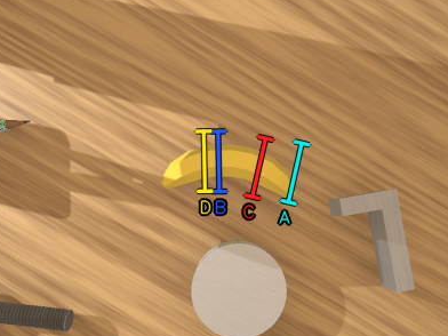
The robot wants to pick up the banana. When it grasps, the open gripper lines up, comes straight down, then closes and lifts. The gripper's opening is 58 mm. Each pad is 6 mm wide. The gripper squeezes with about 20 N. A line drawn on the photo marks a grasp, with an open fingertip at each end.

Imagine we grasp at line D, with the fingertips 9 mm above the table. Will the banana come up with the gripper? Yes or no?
Yes
